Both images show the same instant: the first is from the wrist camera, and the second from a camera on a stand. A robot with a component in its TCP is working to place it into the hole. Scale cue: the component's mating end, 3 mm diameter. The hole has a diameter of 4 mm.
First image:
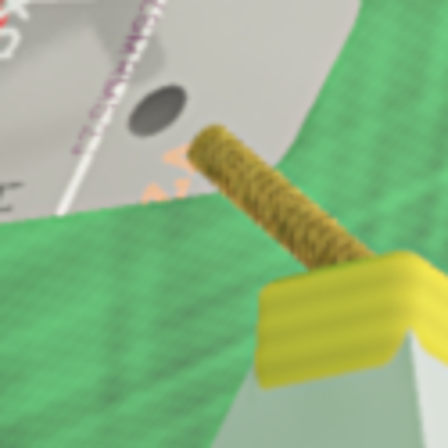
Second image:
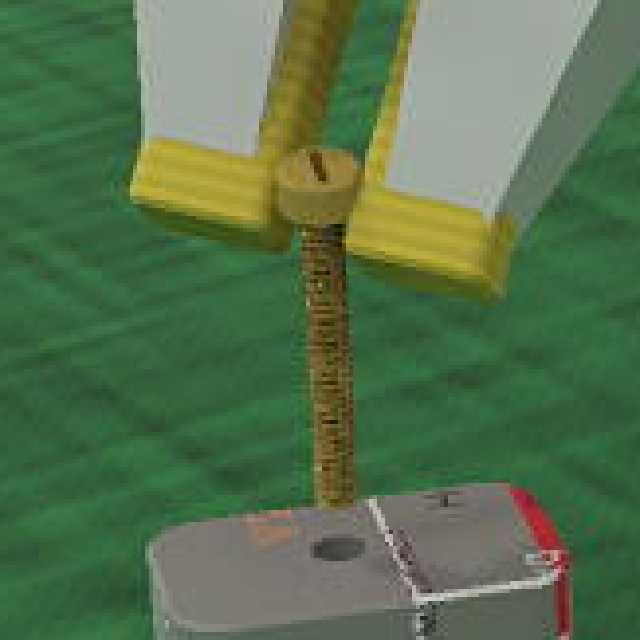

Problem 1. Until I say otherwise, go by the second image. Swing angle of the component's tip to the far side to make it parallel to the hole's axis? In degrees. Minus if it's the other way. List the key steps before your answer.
Tip at (337, 499)
20 mm back along its center line: (323, 260)
If it were straight, that would be at (318, 234)
The difference has a component of 21.5 px to the near side
At about 5.72 px/mm, that's 21.5 / 5.72 = 3.8 mm
Its back end leans asin(3.8 / 20) = 11° that way, so its tip points to the far side
=> -11
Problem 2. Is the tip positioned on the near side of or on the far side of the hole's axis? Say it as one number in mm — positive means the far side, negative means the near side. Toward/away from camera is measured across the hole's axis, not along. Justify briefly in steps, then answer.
The second image: tip at (337, 499), hole at (339, 548)
The first image: tip at (206, 144), hole at (157, 111)
Let g be the gap along the axis, d the offset away from the second image's camera, and s the offset to the right in the second image
s ≈ 0.1 mm
In the second image it looks 3.4 mm out along the axis: 0.9 g + 0.44 d = 3.4
In the first image it looks 1.0 mm across the axis (right is positive): -0.84 d - 0.54 s = 1.0
Solving: g = 4.4 mm, d = -1.3 mm
=> -1.3
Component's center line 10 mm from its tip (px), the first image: (315, 239)
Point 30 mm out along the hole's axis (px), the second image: (309, 151)
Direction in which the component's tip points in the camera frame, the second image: [-0.01, 0.78, 0.62]
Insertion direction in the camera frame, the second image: [0.03, 0.89, 0.46]
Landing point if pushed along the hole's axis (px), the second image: (341, 556)
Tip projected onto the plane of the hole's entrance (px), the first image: (167, 93)
